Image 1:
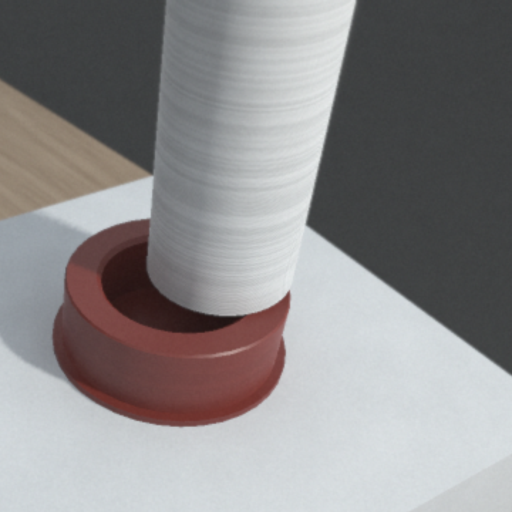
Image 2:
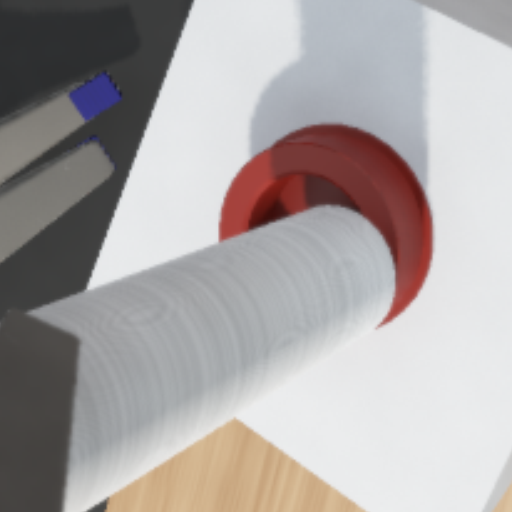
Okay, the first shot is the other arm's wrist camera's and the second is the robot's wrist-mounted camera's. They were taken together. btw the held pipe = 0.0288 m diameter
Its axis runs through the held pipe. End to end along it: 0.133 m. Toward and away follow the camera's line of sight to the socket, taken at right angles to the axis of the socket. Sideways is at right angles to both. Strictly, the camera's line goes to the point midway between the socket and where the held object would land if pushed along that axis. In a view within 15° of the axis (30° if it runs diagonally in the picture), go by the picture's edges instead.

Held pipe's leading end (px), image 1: (219, 267)
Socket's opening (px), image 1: (177, 279)
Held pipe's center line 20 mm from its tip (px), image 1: (231, 182)
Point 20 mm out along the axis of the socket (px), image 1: (190, 192)
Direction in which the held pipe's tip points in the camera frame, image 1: [0.01, 0.73, 0.69]
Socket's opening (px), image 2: (304, 243)
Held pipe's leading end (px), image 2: (334, 272)
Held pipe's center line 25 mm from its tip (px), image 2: (276, 300)
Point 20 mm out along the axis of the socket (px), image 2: (261, 265)
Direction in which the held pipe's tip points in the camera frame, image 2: [0.48, 0.00, 0.87]
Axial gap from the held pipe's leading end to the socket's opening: 0.8 mm
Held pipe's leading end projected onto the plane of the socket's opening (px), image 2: (336, 271)
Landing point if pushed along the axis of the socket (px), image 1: (218, 271)
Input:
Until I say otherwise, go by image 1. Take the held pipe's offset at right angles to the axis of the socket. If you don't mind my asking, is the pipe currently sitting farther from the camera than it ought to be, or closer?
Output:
farther
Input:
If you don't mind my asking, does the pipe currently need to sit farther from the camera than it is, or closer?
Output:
closer
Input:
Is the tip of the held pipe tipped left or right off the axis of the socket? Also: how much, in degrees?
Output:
2 degrees right
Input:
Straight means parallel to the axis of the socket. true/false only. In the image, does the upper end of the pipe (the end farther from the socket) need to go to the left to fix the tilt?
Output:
false
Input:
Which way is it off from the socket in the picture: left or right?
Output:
Right
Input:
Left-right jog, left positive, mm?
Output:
7.8 mm
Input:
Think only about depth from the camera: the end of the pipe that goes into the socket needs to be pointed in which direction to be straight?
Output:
Toward the camera
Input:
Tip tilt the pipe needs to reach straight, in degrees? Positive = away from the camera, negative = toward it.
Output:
-2°
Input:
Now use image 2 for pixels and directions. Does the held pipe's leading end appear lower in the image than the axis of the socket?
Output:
Yes
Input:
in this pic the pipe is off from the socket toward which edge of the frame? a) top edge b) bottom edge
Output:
b
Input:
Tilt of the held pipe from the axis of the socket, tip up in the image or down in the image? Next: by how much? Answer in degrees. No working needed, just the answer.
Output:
2 degrees down
